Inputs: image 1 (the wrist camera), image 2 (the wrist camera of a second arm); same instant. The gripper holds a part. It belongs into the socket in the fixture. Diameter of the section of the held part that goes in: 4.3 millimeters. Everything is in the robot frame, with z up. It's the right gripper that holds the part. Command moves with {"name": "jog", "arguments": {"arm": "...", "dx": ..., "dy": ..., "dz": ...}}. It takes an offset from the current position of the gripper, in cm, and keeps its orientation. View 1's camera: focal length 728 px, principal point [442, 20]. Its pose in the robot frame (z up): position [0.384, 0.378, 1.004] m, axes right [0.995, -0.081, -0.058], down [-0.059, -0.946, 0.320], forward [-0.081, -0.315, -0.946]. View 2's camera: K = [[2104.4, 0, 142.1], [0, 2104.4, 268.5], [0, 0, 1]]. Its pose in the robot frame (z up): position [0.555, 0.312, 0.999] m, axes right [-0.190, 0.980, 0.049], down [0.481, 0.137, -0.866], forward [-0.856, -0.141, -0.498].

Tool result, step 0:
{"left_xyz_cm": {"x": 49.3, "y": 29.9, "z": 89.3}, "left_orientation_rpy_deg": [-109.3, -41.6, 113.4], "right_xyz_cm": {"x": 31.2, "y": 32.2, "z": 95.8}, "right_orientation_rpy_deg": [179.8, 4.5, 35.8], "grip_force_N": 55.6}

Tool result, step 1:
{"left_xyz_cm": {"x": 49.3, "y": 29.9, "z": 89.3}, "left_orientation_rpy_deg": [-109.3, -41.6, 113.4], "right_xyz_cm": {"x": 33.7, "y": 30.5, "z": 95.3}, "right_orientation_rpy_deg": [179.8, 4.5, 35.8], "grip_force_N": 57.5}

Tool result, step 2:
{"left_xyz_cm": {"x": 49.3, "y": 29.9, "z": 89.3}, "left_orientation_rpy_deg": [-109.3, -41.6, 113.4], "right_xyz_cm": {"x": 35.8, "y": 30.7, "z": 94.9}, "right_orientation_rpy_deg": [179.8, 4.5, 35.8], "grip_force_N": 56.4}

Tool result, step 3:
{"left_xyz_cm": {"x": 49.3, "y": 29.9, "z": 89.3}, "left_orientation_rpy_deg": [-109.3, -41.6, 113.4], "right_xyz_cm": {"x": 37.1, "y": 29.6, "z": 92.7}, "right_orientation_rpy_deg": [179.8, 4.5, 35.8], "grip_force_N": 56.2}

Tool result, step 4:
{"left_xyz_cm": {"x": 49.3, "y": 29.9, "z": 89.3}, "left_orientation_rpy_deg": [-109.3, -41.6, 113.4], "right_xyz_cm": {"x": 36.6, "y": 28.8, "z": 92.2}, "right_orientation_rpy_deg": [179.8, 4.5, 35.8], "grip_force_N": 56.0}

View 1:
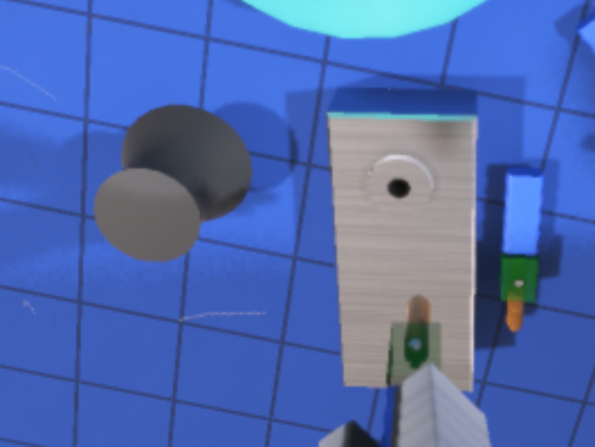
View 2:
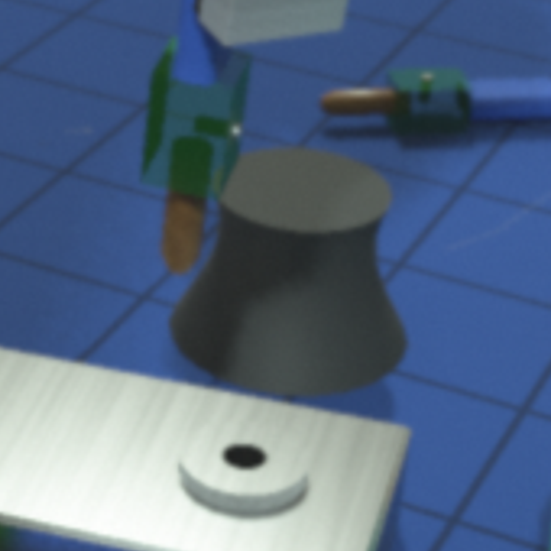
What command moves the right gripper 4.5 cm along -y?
{"name": "jog", "arguments": {"arm": "right", "dx": 0.0, "dy": -4.5, "dz": 0.0}}

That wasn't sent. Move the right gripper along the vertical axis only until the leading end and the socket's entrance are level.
{"name": "jog", "arguments": {"arm": "right", "dx": 0.0, "dy": 0.0, "dz": -2.7}}
